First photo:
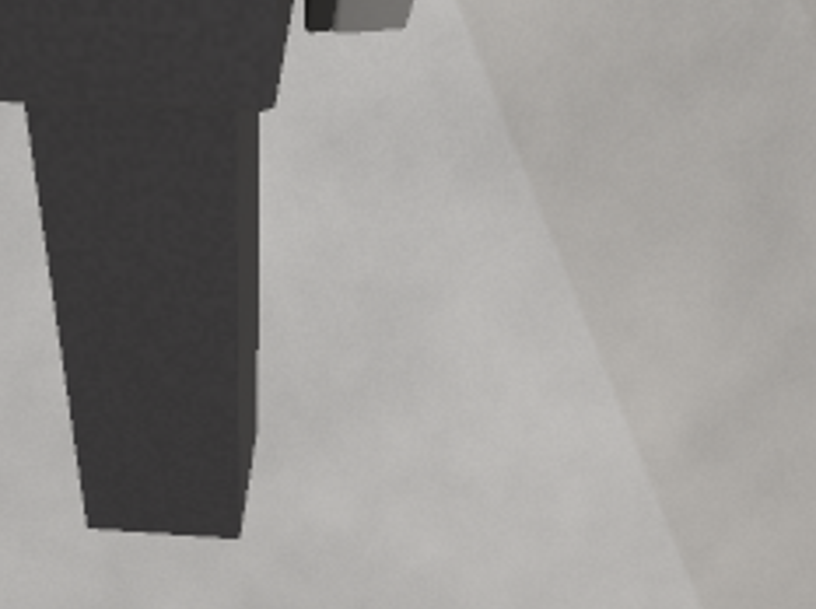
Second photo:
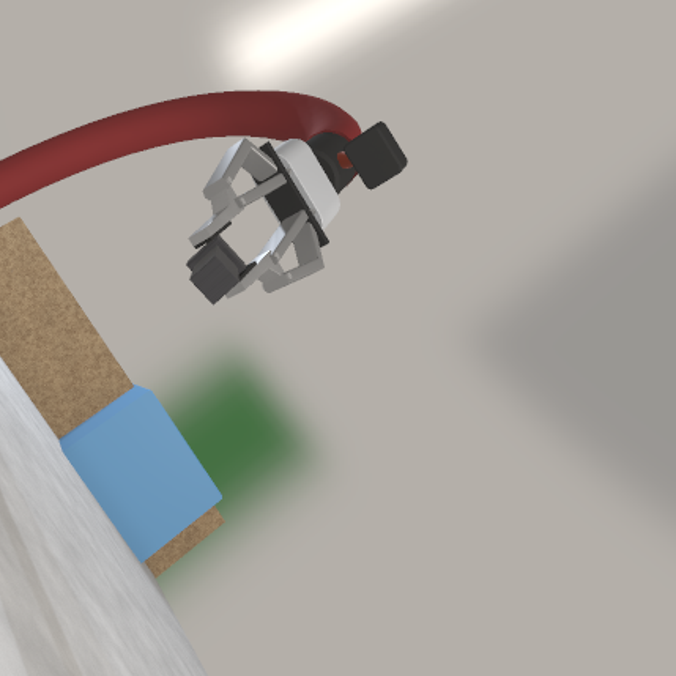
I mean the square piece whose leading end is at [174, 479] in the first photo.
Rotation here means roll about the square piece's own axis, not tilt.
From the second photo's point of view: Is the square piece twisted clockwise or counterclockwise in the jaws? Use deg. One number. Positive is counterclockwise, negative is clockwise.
10
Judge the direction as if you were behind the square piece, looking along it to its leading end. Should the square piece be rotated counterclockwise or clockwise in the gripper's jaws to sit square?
Counterclockwise
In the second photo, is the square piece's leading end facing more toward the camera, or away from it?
Toward
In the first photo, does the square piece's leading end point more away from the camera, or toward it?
Away
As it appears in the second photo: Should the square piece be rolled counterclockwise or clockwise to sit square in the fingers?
Clockwise
